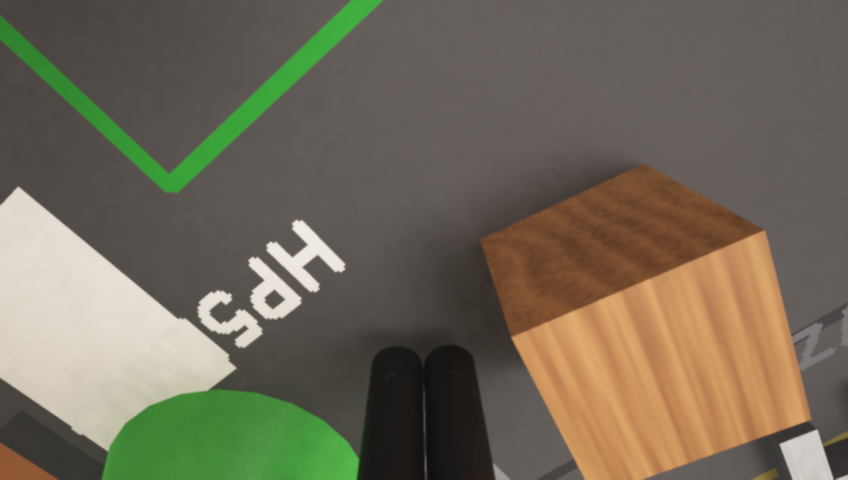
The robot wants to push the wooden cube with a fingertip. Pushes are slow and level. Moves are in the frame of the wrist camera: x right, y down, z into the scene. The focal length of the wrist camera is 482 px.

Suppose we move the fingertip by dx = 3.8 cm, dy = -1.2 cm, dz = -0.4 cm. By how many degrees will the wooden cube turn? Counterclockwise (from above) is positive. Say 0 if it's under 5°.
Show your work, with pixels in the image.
The push goes from [423, 377] to [611, 325].
In the image, it goes mostly right.
The center of mass is at [621, 316]. Projected to the push's height, it's at [601, 289].
The push's line passes below the center of mass.
Pushing right, below the center of mass, turns it counterclockwise.
Answer: 39

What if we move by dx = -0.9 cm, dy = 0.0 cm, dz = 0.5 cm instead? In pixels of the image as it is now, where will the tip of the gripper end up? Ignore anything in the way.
[380, 370]
